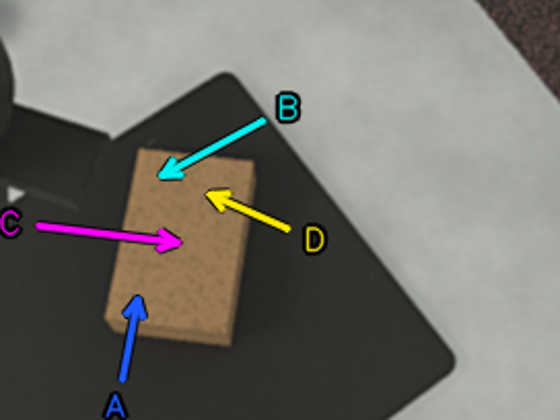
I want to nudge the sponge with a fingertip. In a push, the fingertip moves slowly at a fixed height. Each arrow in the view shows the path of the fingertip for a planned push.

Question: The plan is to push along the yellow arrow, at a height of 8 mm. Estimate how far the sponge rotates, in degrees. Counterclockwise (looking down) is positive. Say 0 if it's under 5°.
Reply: 29
